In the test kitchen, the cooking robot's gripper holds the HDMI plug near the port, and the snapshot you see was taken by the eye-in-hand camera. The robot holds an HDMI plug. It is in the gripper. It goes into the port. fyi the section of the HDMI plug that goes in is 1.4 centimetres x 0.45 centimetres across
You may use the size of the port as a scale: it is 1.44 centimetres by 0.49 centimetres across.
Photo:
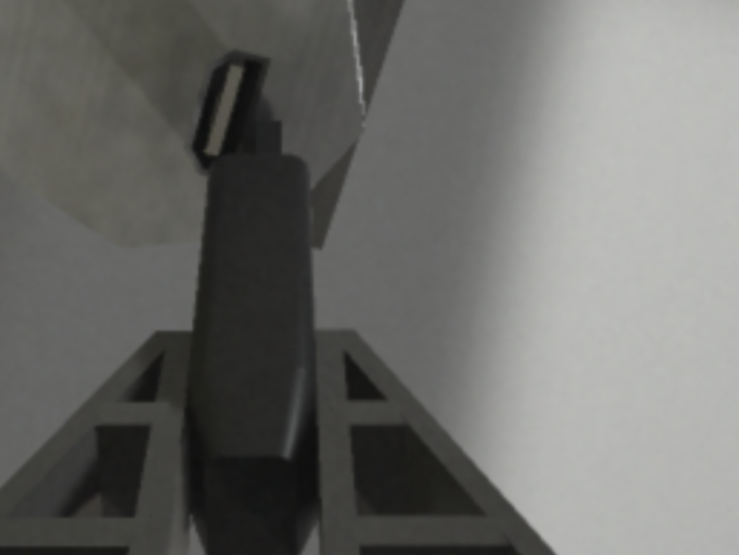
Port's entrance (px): (223, 114)
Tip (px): (262, 175)
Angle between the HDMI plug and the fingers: 0.0°
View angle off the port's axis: 30.5°
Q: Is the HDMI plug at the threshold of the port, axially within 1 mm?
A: Yes
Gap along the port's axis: 0.2 mm
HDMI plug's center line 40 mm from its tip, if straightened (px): (239, 460)
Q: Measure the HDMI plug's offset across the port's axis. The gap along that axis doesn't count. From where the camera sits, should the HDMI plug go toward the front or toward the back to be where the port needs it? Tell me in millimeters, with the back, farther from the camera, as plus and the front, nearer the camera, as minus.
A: -6.9 mm
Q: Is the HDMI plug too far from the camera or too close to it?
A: Too far from the camera, by 6.9 mm.
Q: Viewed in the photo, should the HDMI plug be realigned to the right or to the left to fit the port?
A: Left
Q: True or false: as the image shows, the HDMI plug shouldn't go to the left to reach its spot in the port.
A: False
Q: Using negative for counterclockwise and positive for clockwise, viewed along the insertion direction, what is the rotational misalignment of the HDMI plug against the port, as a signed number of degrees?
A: -15.8°
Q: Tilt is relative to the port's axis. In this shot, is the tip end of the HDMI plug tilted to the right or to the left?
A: It's tilted to the left.
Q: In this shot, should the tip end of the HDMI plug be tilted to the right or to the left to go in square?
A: It should be tilted to the right.
